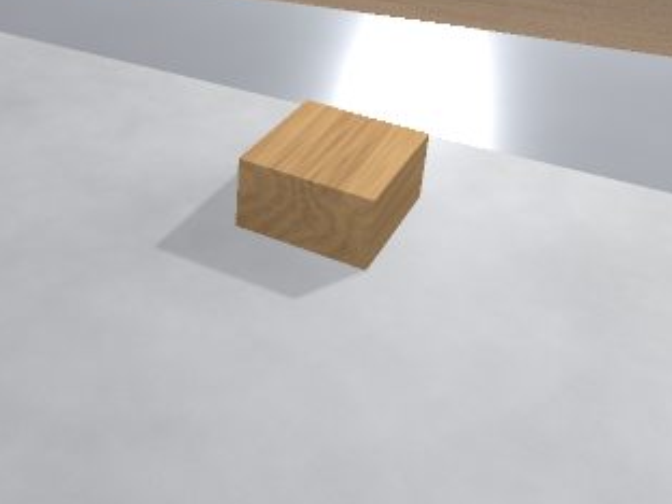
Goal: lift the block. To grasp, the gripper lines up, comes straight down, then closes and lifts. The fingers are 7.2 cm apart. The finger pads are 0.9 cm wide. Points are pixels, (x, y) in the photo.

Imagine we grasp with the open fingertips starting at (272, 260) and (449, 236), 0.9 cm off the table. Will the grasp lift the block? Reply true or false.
false
